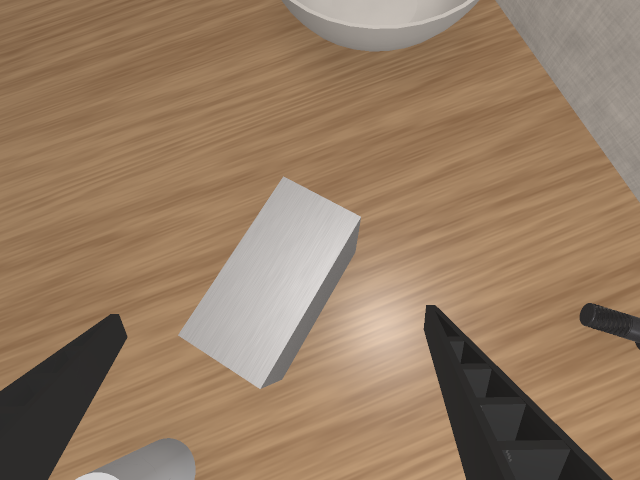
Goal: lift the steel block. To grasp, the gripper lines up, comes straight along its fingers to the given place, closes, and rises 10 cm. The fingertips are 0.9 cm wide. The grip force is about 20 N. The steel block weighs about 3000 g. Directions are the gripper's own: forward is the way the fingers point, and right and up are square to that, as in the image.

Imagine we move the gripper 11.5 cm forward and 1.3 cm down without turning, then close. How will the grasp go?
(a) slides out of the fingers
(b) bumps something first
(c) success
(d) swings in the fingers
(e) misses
a

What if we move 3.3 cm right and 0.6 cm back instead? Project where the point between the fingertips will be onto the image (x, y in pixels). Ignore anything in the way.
[380, 332]

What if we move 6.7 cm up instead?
[239, 88]

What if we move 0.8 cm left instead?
[246, 322]

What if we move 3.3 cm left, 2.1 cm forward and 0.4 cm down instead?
[191, 295]
